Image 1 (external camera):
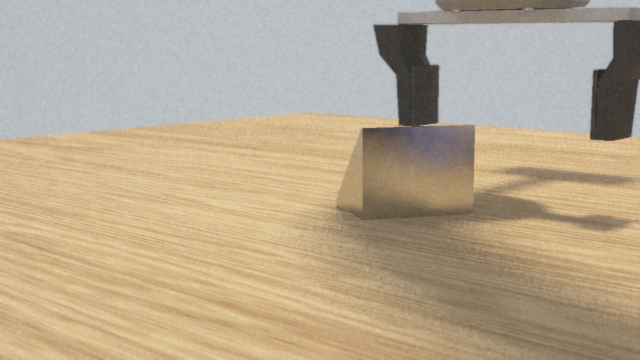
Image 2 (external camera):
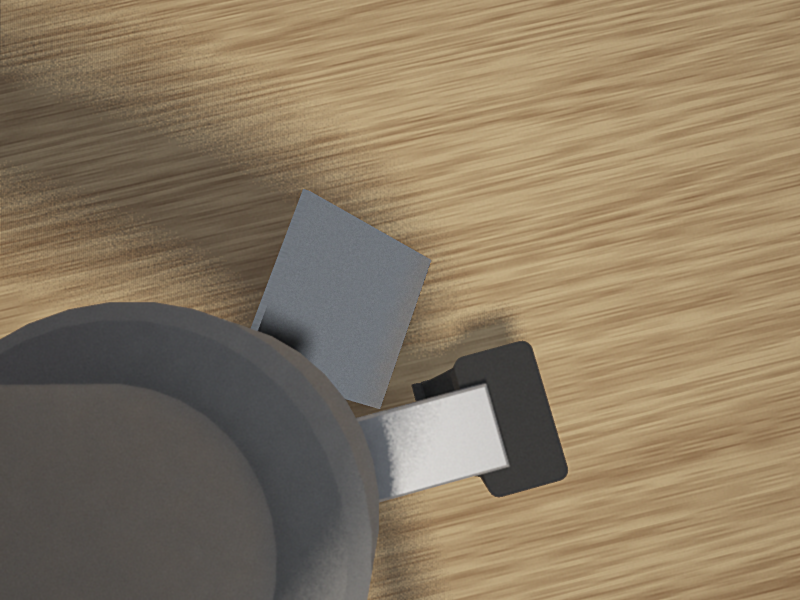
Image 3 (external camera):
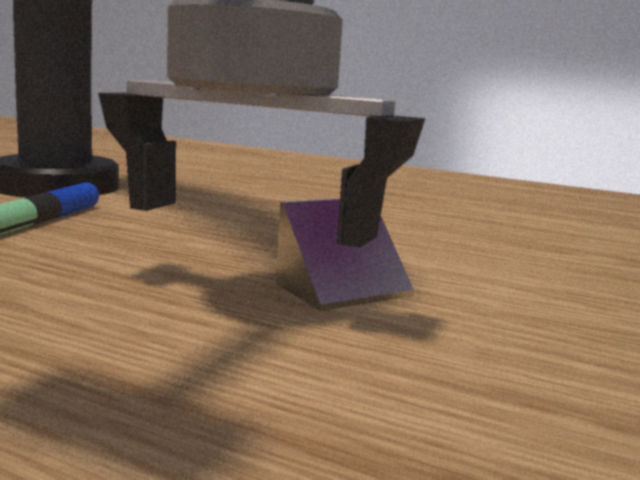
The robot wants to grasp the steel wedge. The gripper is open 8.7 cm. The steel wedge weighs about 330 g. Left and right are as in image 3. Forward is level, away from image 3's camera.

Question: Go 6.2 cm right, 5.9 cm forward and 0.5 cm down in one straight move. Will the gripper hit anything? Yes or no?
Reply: No
